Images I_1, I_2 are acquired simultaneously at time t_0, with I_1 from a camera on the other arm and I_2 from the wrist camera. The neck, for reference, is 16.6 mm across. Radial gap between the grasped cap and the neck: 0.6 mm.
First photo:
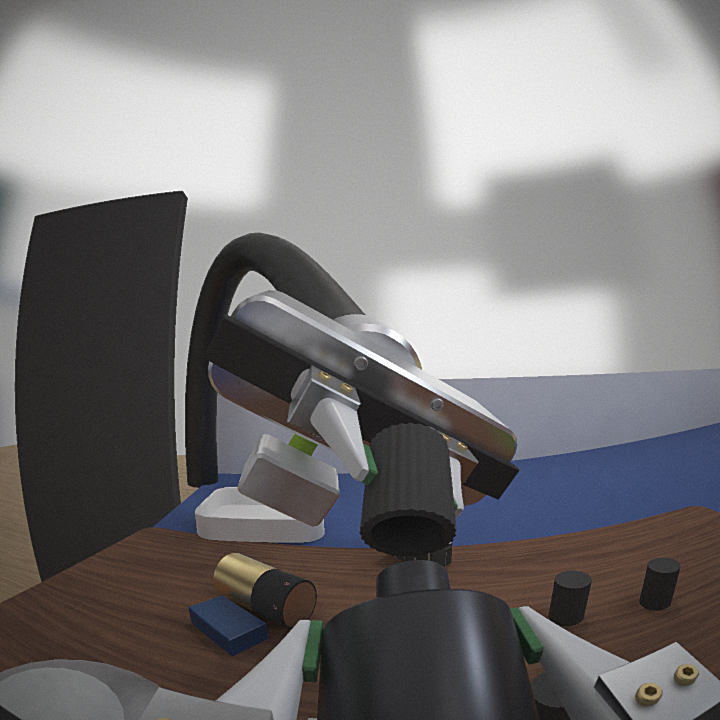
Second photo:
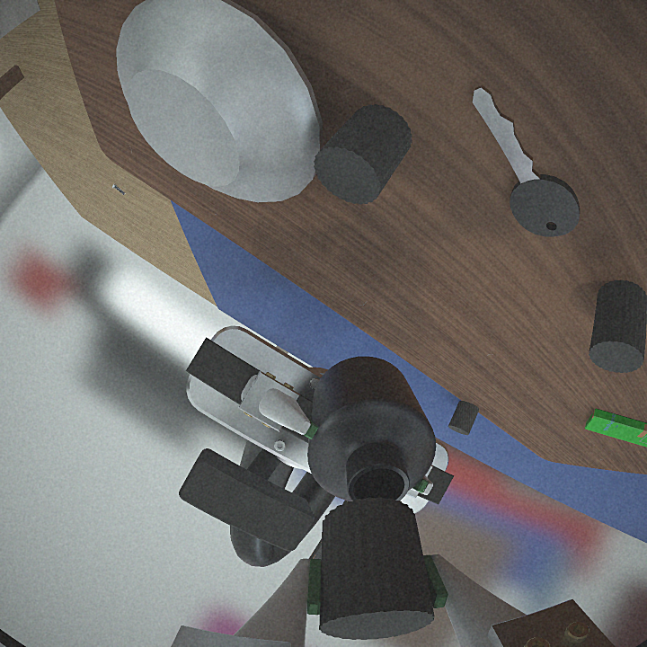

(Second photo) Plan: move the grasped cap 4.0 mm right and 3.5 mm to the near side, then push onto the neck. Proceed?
No. Swing the grasped cap's rear end 2° right and 10° to the near side, pivoting on its leading end. Then make that move, and push it straight on.
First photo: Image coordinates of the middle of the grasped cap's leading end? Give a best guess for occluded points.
(408, 535)
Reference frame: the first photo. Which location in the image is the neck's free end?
(411, 578)
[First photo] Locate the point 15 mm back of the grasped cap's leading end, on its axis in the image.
(408, 486)
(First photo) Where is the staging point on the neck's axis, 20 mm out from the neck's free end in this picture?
(404, 516)
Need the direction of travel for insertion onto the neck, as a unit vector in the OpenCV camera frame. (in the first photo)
[0.00, 0.42, -0.91]
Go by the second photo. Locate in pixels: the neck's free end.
(379, 488)
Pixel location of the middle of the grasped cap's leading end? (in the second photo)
(368, 524)
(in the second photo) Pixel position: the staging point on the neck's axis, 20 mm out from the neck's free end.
(389, 545)
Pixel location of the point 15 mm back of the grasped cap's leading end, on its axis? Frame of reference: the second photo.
(373, 577)
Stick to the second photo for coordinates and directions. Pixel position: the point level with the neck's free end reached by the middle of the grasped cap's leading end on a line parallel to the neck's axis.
(365, 500)
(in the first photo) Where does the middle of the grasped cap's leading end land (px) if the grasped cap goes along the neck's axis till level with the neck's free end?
(411, 566)
